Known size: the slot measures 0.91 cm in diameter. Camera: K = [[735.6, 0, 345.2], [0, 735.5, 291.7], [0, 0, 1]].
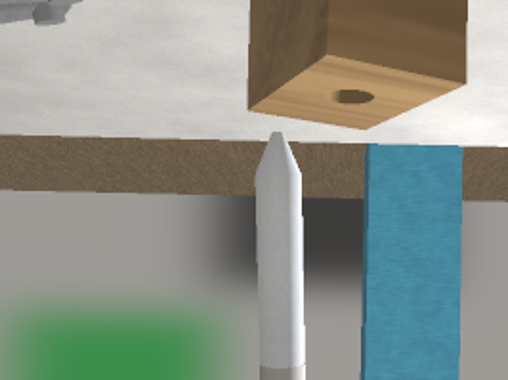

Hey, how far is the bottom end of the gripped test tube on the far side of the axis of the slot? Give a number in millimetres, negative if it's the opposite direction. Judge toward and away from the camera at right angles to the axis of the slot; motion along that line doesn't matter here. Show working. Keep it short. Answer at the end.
Tip at x=277, y=132, slot at x=350, y=97
Gap along the axis ≈ 10.3 mm
Pushed straight in, it lands at x=278, y=75
Its miss has a component of 19.2 px towards the camera
Scale that way ≈ 1.75 px/mm
Offset = 19.2 / 1.75 = 11.0 mm
Answer: -11.0
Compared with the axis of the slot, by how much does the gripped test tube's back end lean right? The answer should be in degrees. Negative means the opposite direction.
2
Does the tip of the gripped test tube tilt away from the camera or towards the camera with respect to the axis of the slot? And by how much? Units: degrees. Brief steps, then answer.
If it were straight, the gripped test tube would be seen about 75° from end-on
It's seen about 85° from end-on
Its back end leans 85 - 75 = 10° away from the camera, so its tip points towards the camera
Answer: 10 degrees towards
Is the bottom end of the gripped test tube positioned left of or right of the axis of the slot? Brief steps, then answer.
Tip at x=277, y=132, slot at x=350, y=97
Gap along the axis ≈ 10.3 mm
Pushed straight in, it lands at x=278, y=75
Its miss has a component of 72.2 px left
Scale that way ≈ 5.42 px/mm
Offset = 72.2 / 5.42 = 13.3 mm
Answer: left
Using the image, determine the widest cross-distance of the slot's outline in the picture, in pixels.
47
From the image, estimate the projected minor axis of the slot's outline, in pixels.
14
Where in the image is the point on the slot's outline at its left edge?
x=327, y=96
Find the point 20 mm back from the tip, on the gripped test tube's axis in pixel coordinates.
x=279, y=245
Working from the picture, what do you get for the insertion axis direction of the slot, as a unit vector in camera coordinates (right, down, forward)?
[0.02, -1.00, 0.05]
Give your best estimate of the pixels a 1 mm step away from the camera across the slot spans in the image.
1.6
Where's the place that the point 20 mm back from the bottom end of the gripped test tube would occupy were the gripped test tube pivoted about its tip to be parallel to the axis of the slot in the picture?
x=274, y=245
